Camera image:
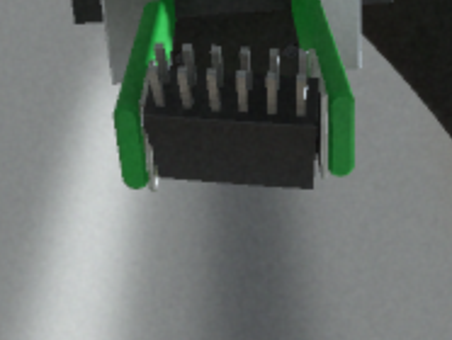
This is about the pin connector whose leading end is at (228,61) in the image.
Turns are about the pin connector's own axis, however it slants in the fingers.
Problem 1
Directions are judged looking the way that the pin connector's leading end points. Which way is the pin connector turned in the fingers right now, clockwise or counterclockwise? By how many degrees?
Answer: Counterclockwise, 9 degrees
